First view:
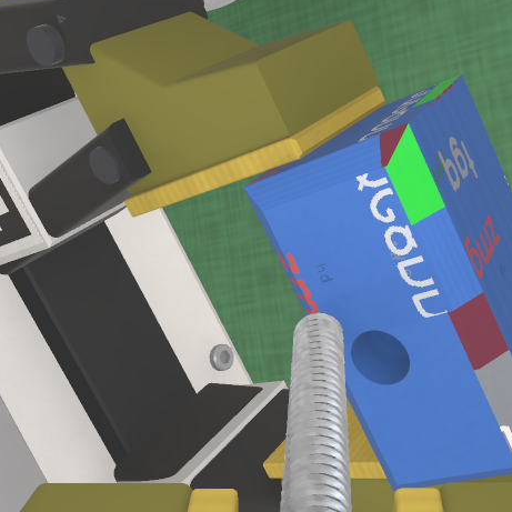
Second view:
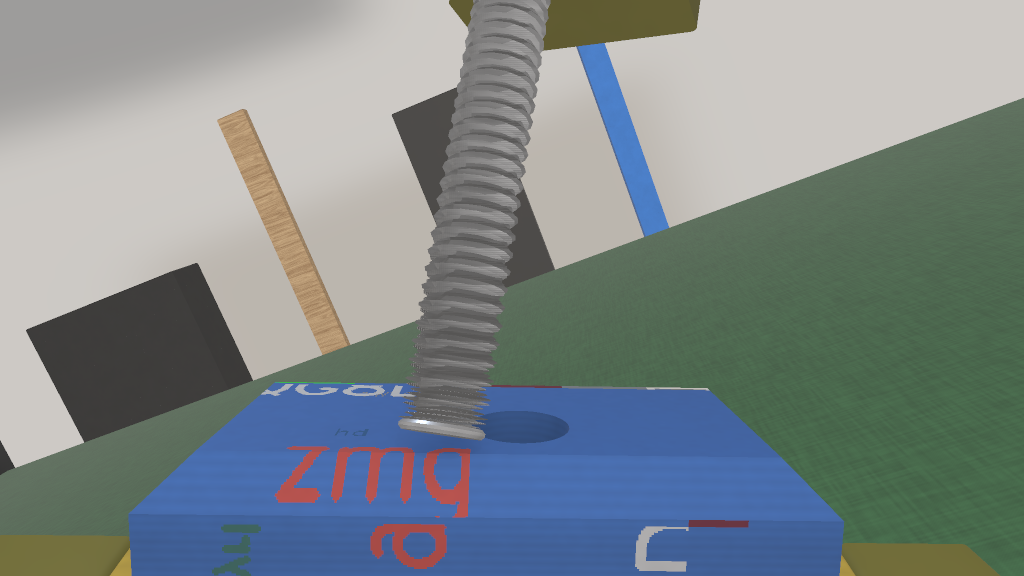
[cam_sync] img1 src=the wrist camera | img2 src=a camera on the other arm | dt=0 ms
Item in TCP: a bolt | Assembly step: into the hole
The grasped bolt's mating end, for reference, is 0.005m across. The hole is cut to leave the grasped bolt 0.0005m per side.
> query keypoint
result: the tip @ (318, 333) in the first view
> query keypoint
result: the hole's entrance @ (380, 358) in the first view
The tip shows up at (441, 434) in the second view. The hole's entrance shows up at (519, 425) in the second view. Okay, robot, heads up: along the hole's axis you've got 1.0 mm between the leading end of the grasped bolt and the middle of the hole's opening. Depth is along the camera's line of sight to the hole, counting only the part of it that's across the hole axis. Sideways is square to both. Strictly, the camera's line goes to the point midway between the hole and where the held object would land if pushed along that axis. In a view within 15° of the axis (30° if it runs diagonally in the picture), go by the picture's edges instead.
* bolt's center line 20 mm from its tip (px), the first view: (316, 466)
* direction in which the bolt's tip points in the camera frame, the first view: [-0.03, -0.32, 0.95]
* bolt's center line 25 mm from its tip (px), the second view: (506, 34)
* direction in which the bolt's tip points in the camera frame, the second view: [-0.14, 0.96, -0.24]
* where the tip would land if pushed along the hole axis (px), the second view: (440, 451)
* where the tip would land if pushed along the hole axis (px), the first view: (322, 328)

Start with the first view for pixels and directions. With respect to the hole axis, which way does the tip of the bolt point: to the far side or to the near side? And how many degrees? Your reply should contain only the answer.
far side, 14°

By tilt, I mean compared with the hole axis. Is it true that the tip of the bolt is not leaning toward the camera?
Yes

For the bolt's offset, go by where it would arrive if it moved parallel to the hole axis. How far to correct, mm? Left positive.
-6.3 mm

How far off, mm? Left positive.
6.3 mm

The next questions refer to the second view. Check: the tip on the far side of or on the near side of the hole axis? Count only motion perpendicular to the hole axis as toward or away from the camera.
near side

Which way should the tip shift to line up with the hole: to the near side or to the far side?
far side

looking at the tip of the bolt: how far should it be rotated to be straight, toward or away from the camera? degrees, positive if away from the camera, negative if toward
+21°
